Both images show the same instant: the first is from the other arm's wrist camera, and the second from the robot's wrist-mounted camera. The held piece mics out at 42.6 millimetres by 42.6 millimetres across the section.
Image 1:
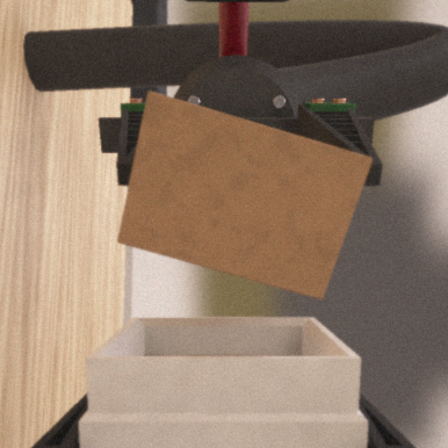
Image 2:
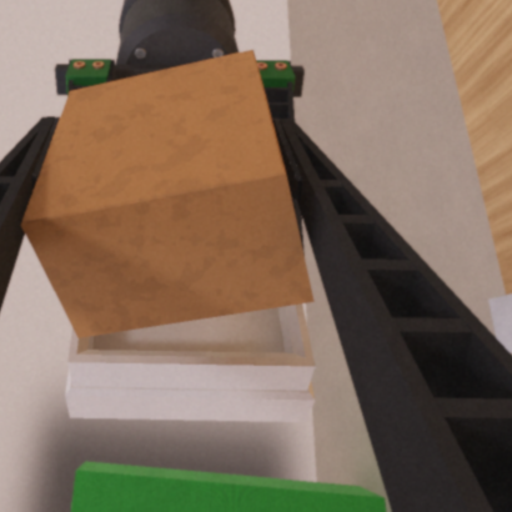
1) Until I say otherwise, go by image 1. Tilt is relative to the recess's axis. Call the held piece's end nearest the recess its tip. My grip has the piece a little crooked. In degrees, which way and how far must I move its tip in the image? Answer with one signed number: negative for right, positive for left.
-15.6°
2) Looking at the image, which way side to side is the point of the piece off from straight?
Left
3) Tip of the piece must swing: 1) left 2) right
2
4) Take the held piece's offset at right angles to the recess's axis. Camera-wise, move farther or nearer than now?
Nearer
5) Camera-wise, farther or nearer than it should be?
Farther
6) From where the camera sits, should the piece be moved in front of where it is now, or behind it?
in front
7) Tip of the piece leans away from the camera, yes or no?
Yes
